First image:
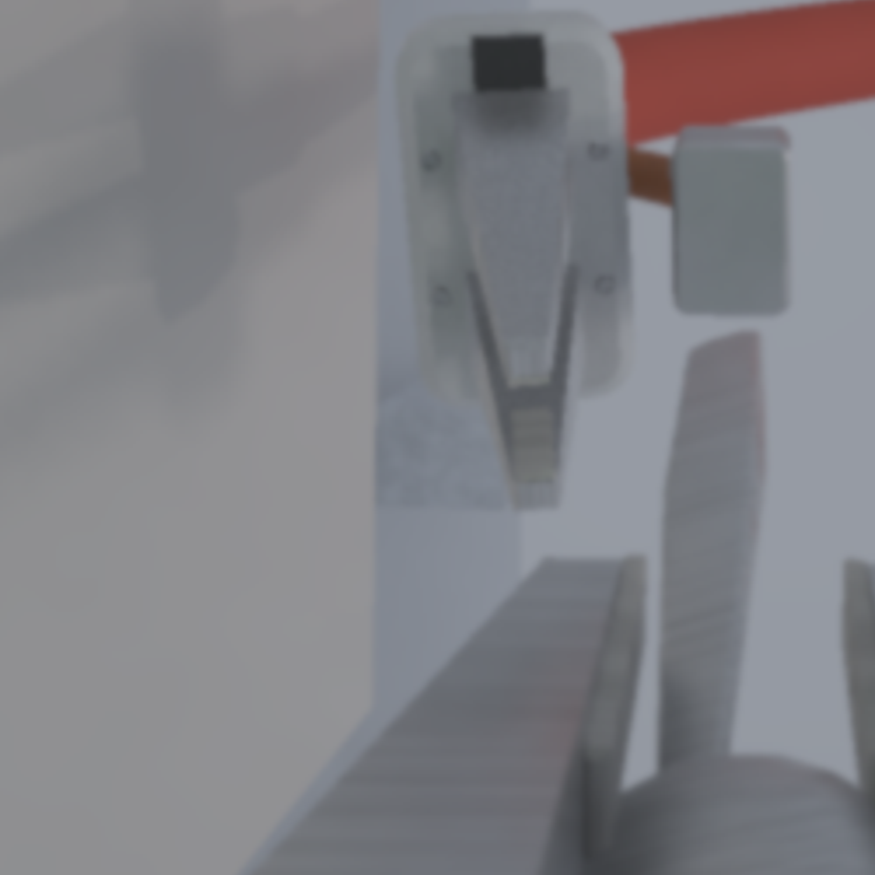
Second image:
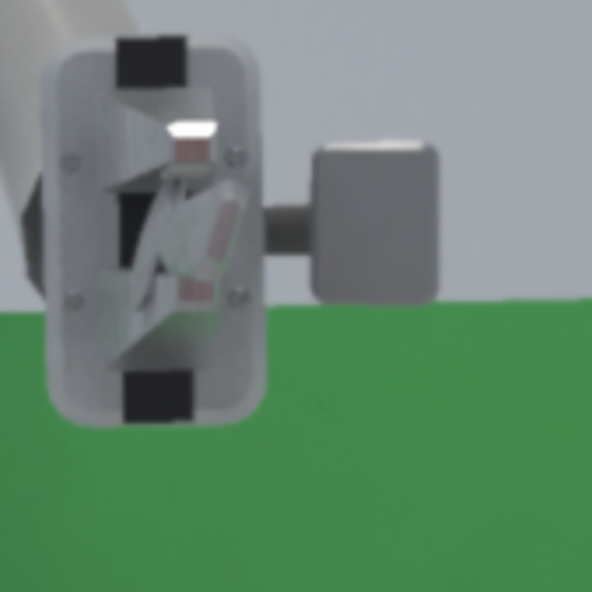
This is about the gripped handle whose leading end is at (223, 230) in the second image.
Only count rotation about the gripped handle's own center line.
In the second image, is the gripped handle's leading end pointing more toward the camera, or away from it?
Toward

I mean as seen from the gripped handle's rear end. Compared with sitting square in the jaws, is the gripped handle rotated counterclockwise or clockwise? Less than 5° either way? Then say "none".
Counterclockwise
